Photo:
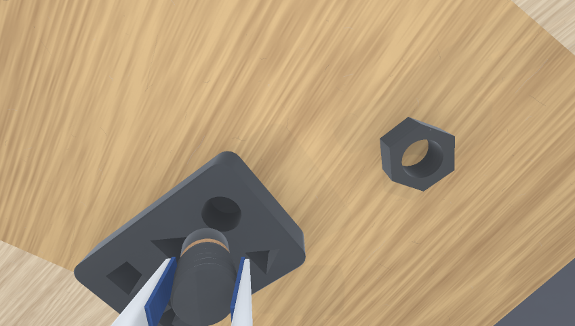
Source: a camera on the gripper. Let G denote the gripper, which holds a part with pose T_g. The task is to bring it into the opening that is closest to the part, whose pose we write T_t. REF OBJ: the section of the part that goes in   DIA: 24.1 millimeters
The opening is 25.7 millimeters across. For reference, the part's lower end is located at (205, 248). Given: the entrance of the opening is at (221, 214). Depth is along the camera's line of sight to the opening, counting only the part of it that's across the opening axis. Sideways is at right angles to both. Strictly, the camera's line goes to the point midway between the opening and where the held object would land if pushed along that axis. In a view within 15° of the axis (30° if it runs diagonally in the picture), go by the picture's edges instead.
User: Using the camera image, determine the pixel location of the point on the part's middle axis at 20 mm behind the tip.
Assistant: (205, 267)
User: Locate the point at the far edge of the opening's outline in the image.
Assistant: (215, 230)
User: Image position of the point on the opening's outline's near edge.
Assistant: (228, 198)
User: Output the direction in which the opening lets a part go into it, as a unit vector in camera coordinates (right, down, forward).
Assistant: [0.00, -0.36, 0.93]
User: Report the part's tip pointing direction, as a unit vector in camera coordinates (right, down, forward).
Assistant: [-0.27, -0.17, 0.95]
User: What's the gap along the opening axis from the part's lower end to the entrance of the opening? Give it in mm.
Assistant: 32.6 mm
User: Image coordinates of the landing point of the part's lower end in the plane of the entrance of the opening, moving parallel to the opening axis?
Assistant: (218, 216)
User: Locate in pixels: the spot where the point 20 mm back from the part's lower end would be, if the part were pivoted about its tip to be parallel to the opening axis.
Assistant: (194, 275)
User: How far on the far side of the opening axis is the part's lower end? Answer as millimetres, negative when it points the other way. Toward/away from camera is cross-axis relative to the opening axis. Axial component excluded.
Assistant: 2.0
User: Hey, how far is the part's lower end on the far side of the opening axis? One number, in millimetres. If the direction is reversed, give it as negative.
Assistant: 2.0
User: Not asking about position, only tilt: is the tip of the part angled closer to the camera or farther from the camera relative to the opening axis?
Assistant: Farther
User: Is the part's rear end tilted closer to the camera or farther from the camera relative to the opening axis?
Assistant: Closer
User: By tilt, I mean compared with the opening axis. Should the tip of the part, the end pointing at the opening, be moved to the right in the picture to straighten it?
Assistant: Yes
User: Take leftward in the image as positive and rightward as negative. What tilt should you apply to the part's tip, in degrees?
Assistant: -10°
